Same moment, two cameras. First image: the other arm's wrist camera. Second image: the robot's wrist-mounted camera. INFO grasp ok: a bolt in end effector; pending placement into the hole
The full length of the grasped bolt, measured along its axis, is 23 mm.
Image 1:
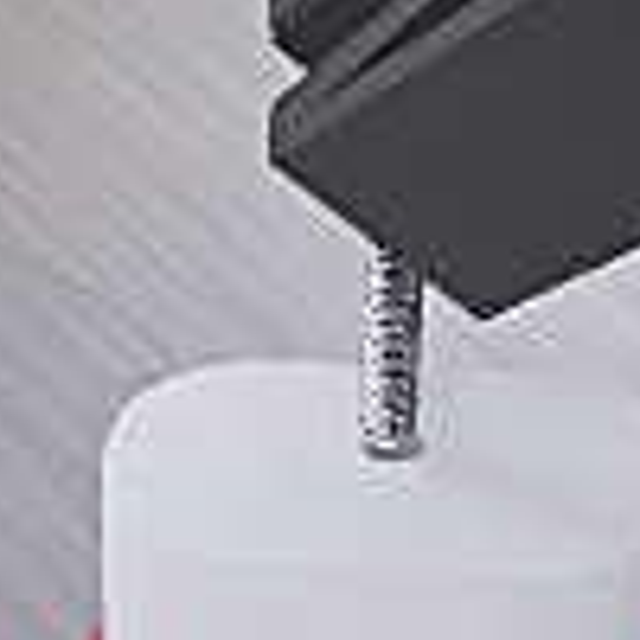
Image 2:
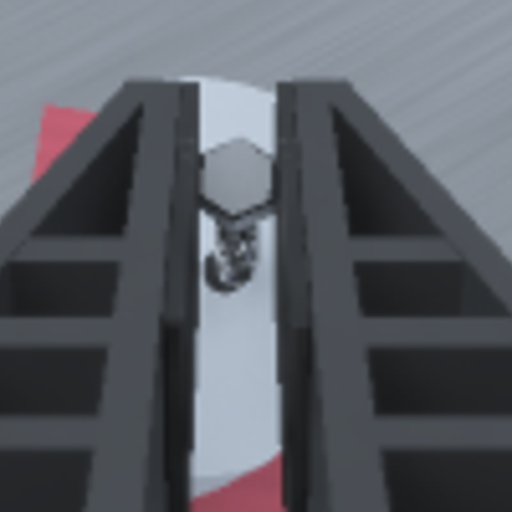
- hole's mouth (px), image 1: [394, 445]
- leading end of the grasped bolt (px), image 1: [388, 429]
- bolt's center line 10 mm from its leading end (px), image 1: [394, 279]
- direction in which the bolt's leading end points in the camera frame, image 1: [0.04, 0.69, 0.73]
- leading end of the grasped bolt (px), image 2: [236, 266]
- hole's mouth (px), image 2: [224, 271]
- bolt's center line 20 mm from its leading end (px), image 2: [236, 191]
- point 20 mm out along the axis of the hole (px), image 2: [283, 199]
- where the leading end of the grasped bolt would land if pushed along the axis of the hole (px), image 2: [235, 267]
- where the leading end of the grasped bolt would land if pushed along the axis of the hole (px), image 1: [387, 436]
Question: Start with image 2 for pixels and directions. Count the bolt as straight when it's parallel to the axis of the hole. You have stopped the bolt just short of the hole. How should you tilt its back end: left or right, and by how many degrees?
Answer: Right, 11°
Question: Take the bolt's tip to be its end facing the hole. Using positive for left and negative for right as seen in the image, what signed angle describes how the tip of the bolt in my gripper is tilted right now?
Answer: -11°
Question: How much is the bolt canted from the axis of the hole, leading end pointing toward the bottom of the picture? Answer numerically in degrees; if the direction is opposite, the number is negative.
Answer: 0
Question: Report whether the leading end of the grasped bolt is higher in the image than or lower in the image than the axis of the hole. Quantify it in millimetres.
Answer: higher, 0.3 mm
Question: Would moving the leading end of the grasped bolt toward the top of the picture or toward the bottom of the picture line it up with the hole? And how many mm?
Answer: down, 0.3 mm
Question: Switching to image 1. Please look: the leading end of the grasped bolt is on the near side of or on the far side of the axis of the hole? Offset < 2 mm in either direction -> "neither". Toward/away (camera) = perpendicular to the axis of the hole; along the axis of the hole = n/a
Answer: neither
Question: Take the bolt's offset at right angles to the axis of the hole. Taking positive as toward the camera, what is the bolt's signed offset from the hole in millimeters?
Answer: -0.9 mm
